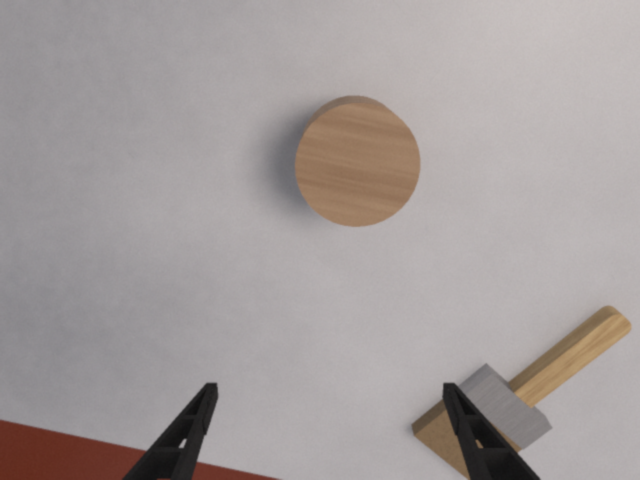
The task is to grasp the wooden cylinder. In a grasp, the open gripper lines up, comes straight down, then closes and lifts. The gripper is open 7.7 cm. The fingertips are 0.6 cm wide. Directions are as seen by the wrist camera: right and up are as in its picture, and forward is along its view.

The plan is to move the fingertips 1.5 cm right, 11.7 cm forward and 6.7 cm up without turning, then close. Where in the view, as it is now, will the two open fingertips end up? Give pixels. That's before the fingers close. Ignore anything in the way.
[284, 213] and [419, 212]

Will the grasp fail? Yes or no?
Yes
